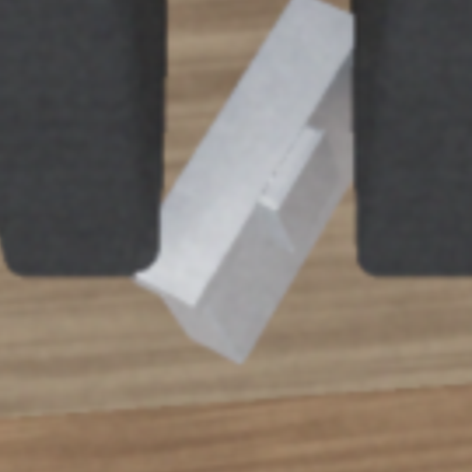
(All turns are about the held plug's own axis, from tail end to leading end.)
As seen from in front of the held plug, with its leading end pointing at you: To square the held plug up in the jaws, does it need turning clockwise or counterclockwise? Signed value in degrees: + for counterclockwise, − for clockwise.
-31

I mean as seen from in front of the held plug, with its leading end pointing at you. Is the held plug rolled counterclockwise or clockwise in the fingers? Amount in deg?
counterclockwise, 31°
